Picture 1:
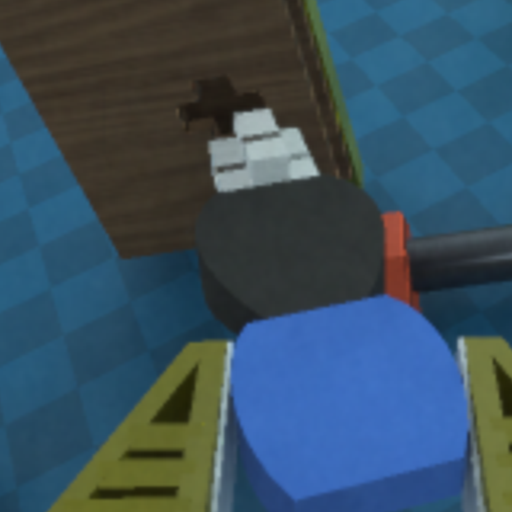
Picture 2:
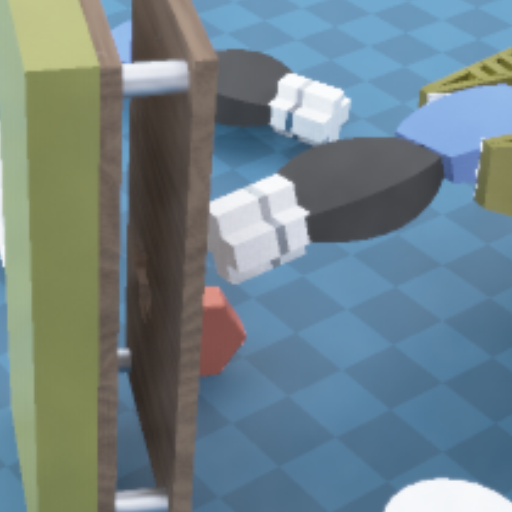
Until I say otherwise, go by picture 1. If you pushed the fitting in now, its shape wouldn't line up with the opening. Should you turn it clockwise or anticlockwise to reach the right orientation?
Turn it anticlockwise.

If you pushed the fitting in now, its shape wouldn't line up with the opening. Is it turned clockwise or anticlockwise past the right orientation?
It's turned clockwise past it.

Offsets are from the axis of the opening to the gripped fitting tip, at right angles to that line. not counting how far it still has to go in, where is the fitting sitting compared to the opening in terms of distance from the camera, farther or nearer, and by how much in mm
nearer, 4 mm

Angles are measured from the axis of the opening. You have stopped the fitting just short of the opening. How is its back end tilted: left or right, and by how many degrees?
Right, 12.8°

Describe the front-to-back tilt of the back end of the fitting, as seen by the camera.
Leaning toward the camera

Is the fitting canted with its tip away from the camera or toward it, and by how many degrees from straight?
Tip away from the camera, 14.7°

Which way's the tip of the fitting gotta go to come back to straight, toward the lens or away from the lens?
Toward

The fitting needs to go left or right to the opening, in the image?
Left

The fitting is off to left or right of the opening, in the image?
Right

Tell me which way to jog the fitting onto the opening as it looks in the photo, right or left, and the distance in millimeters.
Left, 7 millimeters
